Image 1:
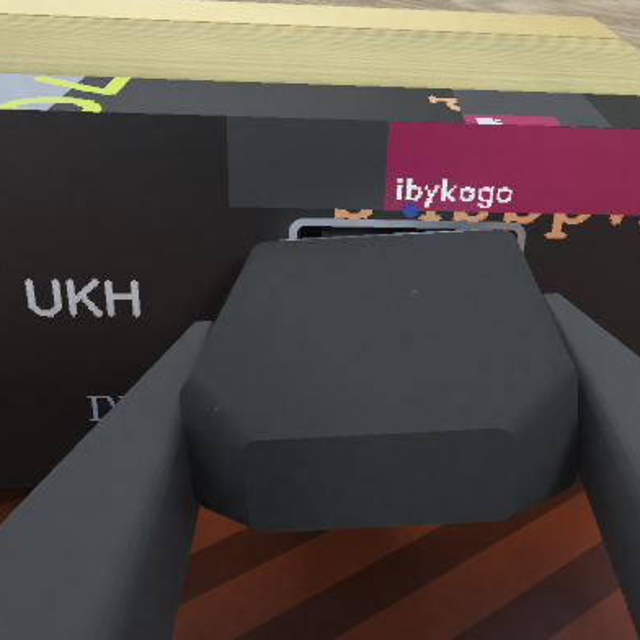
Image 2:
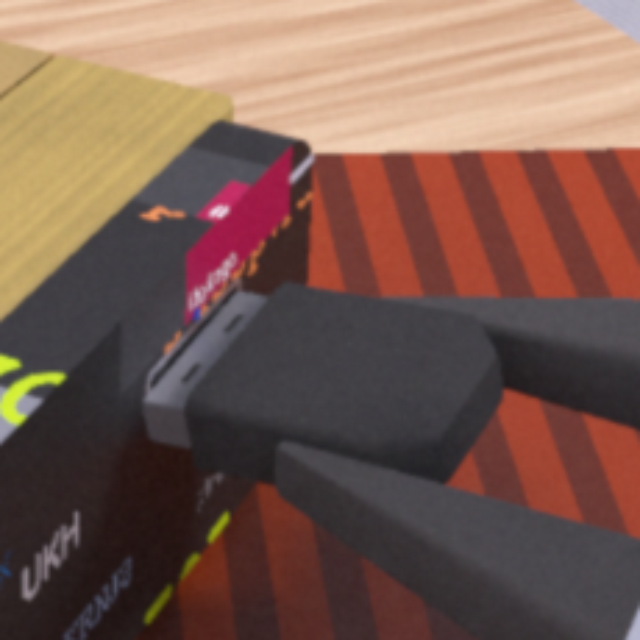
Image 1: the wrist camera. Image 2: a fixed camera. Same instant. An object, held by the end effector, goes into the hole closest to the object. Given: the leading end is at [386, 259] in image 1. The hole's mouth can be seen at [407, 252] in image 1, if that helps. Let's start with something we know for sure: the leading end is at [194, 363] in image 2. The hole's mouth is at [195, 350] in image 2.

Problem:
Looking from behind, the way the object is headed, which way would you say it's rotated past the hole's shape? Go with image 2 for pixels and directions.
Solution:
Counterclockwise.
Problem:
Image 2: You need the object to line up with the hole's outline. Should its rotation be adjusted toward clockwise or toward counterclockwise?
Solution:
It should be adjusted toward clockwise.
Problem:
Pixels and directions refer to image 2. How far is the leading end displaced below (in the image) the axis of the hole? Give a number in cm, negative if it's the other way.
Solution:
0.2
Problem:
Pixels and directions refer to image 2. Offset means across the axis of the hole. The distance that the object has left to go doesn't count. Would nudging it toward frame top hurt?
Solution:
No
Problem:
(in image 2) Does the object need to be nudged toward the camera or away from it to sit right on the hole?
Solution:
Away from it
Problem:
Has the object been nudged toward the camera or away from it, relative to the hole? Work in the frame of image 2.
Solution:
Toward it
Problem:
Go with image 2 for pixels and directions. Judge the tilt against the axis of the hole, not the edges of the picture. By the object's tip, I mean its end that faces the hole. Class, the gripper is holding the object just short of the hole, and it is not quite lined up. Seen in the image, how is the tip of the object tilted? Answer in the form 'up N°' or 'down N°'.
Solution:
down 5°
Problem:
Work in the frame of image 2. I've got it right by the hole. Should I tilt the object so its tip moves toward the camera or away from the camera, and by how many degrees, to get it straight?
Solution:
Tip toward the camera, 8°
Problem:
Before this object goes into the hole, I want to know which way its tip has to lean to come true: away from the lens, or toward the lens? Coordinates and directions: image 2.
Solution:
Toward the lens
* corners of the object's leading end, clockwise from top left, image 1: [275, 239], [495, 227], [496, 278], [280, 290]
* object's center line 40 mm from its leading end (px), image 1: [381, 427]
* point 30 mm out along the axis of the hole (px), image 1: [428, 395]
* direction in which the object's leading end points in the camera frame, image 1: [0.00, -0.23, 0.97]
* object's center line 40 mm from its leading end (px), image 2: [427, 409]
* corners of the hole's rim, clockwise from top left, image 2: [238, 282], [236, 324], [149, 422], [149, 378]
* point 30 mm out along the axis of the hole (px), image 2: [371, 401]
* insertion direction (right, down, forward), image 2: [-0.90, -0.21, 0.38]
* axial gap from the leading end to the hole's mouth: 0.1 cm
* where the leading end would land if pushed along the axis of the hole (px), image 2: [186, 361]
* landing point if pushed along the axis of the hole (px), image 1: [386, 253]
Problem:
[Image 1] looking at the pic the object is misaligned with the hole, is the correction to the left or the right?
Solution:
to the right
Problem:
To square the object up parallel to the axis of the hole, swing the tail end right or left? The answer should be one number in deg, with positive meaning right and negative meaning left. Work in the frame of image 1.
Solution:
2
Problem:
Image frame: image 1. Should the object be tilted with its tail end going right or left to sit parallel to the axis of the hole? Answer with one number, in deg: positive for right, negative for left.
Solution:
2
